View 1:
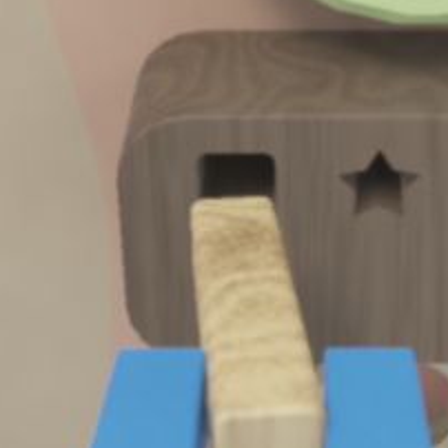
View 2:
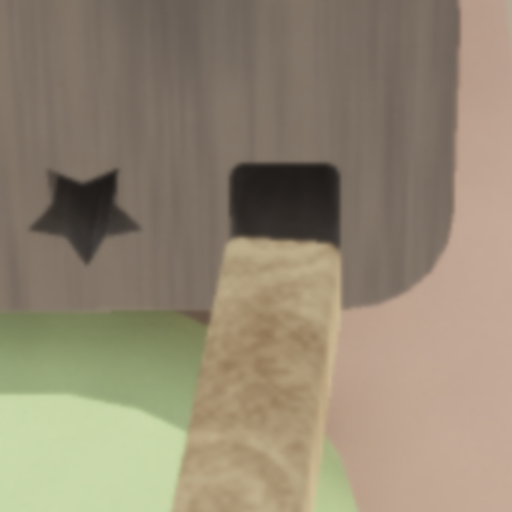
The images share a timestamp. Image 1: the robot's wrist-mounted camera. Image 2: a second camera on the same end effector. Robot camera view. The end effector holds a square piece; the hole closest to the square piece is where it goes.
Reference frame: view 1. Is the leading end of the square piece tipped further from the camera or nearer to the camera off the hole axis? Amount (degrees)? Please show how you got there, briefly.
If it were straight, the square piece would be seen about 34° from end-on
It's seen about 21° from end-on
Its back end leans 34 - 21 = 13° nearer to the camera, so its leading end points further from the camera
Answer: 13° further

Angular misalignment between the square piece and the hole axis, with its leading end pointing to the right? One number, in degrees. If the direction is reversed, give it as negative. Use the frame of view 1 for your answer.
-5

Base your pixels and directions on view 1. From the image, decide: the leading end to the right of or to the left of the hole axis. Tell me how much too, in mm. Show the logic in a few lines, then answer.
Leading end at (232, 235), hole at (236, 187)
Gap along the axis ≈ 13.6 mm
Pushed straight in, it lands at (237, 182)
Its miss has a component of 0.4 px to the right
Scale that way ≈ 6.95 px/mm
Offset = 0.4 / 6.95 = 0.1 mm
Answer: 0.1 mm right

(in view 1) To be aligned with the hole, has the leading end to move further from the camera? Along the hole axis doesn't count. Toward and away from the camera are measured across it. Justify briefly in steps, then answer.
View 1: leading end at (232, 235), hole at (236, 187)
View 2: leading end at (283, 280), hole at (284, 212)
Let g be the gap along the axis, d the offset away from view 1's camera, and s the offset to the right in view 1
s ≈ 0.1 mm
In view 1 it looks 6.5 mm out along the axis: 0.53 g + 0.85 d = 6.5
In view 2 it looks 6.6 mm out along the axis: 0.44 g - 0.89 d - 0.09 s = 6.6
Solving: g = 13.5 mm, d = -0.8 mm
Answer: Yes

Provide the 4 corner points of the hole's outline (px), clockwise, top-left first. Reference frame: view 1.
(195, 153), (275, 152), (276, 220), (199, 220)

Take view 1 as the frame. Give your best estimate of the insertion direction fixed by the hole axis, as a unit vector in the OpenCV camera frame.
[0.00, -0.45, 0.89]

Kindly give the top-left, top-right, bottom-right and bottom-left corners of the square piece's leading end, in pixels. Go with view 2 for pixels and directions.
(233, 238), (334, 245), (333, 321), (235, 315)

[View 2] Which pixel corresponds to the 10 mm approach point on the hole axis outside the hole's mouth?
(285, 257)

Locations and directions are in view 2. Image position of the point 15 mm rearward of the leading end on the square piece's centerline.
(265, 387)

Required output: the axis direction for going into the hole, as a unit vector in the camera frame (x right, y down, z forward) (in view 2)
[0.00, -0.42, 0.91]

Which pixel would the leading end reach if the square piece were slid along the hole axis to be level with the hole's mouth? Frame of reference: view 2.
(283, 218)

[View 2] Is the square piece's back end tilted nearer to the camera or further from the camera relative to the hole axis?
Further

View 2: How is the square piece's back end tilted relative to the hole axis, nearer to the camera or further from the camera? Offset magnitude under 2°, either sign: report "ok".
Further
